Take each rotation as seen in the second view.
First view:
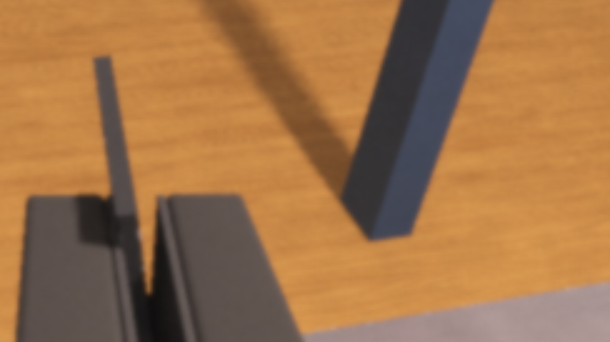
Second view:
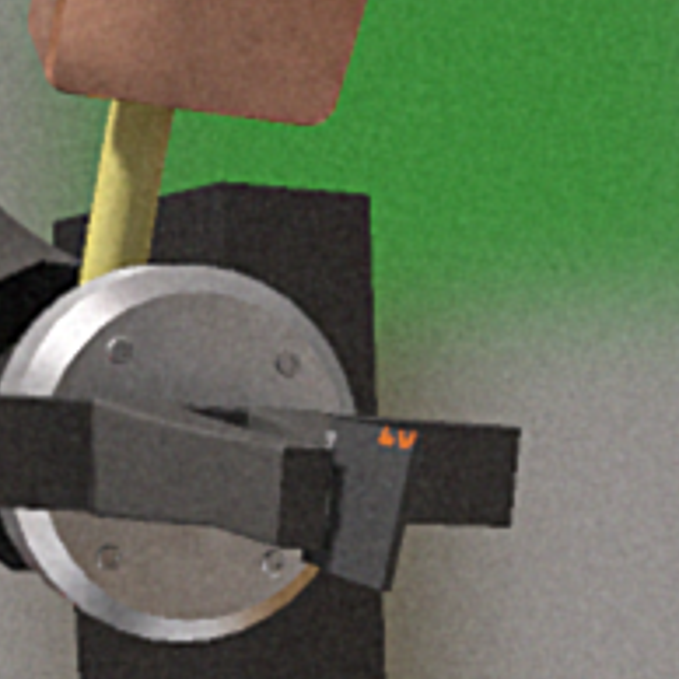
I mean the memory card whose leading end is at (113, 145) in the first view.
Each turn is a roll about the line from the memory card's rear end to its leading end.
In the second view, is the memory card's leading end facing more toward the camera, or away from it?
Toward
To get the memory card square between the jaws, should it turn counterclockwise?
Yes
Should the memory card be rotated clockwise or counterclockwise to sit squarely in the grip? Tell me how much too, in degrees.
Counterclockwise, 9 degrees
